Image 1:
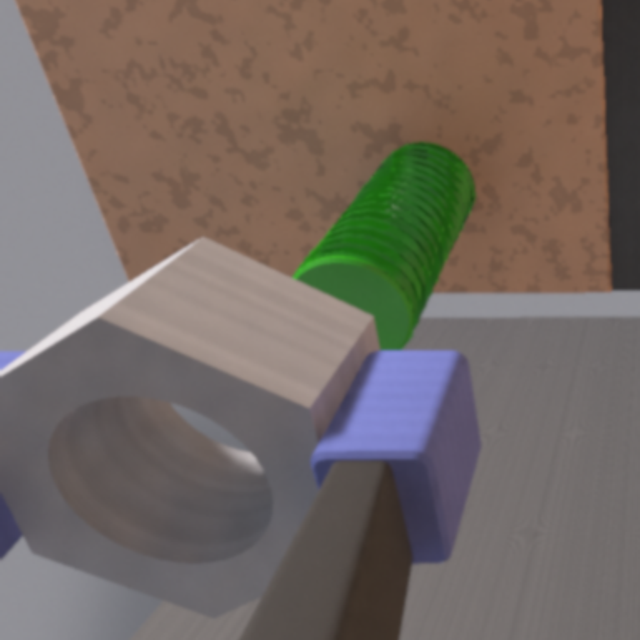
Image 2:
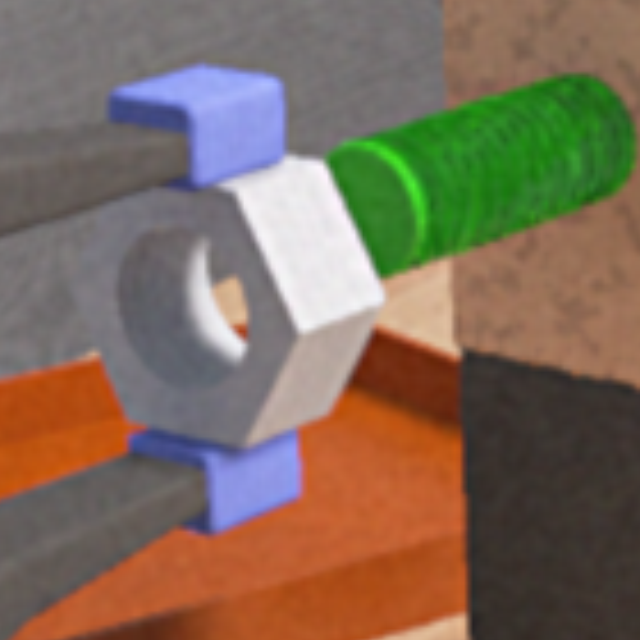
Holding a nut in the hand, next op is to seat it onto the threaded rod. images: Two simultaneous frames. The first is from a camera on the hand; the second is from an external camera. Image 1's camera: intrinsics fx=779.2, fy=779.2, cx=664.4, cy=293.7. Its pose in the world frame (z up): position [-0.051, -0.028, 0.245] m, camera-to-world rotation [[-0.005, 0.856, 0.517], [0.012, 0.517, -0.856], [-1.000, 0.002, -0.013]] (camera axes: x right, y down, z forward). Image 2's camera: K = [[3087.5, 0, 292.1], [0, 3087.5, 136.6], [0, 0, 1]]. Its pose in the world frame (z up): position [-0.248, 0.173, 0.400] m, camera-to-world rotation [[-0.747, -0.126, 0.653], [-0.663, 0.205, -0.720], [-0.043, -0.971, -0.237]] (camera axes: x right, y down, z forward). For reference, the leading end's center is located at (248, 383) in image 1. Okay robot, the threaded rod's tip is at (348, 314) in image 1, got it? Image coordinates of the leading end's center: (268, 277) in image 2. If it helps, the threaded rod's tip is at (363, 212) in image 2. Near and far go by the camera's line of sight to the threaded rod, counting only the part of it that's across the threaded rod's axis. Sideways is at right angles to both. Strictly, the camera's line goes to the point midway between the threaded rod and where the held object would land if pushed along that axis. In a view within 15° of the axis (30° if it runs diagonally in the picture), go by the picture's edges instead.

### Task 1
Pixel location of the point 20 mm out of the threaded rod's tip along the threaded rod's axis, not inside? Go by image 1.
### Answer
(297, 396)

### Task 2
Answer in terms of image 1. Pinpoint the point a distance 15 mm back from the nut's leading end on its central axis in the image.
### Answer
(174, 471)

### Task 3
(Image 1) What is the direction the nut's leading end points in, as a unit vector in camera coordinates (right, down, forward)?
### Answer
[0.01, -0.47, 0.88]

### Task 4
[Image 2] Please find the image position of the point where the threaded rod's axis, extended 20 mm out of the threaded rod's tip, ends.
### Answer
(263, 246)

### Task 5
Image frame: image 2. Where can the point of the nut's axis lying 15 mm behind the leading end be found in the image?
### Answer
(191, 305)

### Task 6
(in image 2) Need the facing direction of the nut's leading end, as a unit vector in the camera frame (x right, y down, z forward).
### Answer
[0.62, -0.19, 0.76]

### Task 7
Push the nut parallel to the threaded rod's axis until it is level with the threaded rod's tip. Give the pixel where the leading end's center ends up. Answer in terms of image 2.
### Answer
(417, 224)

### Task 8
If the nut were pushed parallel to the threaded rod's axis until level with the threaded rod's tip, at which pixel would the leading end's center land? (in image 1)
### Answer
(337, 260)

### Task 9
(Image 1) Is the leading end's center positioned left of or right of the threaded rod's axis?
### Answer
left

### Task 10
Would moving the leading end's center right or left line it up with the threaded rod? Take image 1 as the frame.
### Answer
right

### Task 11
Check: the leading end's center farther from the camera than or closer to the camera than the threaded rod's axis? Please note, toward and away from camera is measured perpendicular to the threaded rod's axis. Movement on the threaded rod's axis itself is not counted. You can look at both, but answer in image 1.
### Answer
closer

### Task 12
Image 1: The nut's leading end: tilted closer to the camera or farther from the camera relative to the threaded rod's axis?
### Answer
farther

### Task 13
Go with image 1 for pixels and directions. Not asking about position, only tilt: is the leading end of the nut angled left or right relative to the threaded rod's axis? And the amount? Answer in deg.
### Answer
right, 3°

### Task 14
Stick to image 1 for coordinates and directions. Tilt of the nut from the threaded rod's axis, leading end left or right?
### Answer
right
